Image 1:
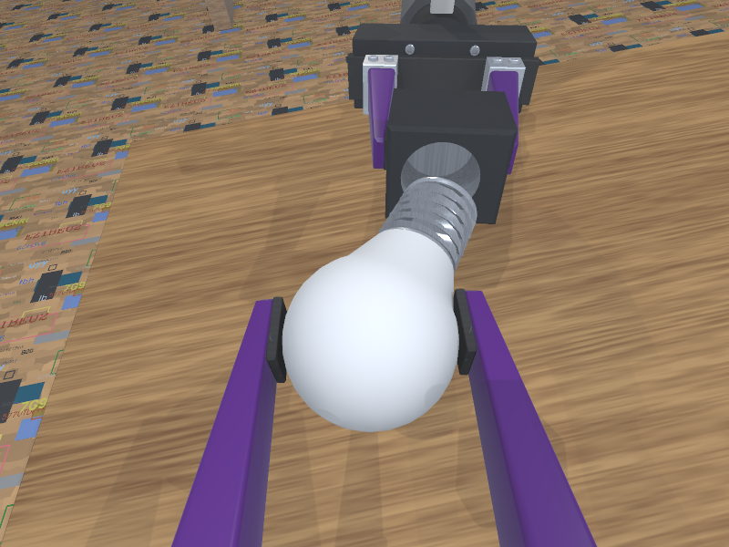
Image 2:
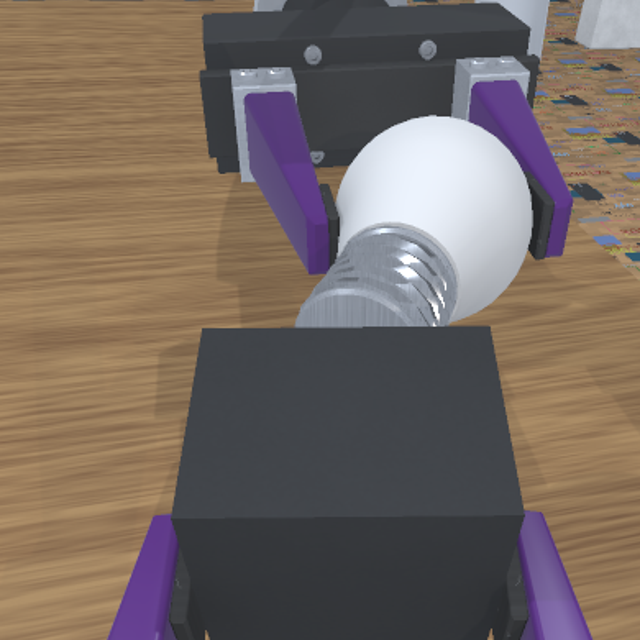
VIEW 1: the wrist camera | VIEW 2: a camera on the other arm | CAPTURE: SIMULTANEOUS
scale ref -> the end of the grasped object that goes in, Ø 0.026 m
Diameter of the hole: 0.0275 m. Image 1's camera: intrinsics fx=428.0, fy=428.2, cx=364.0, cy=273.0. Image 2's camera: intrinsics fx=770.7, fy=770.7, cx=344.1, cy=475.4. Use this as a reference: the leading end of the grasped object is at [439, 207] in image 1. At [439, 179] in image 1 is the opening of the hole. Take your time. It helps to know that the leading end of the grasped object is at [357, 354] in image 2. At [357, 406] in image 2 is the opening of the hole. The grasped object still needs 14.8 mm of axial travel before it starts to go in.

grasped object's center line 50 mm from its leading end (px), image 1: [377, 326]
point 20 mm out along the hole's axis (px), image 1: [441, 211]
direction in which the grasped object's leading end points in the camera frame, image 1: [0.43, -0.71, 0.56]
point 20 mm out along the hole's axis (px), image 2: [356, 326]
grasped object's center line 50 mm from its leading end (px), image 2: [426, 232]
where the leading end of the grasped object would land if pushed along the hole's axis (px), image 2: [358, 414]
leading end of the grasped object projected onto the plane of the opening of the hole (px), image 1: [439, 184]
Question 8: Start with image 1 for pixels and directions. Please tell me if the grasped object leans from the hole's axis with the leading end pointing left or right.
right
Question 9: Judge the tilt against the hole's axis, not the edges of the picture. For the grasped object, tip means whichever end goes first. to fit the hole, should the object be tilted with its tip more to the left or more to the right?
left
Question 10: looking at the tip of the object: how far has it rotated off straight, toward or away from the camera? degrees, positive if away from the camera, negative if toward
-6°
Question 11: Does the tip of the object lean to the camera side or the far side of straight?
It leans to the camera side, by 6°.
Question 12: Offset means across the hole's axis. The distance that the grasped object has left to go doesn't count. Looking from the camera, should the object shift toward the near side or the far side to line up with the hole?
Near side
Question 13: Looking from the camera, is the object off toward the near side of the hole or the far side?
Far side
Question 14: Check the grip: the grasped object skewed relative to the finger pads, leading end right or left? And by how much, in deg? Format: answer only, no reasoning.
right, 27 deg
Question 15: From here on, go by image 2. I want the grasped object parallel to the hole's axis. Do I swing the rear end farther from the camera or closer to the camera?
closer
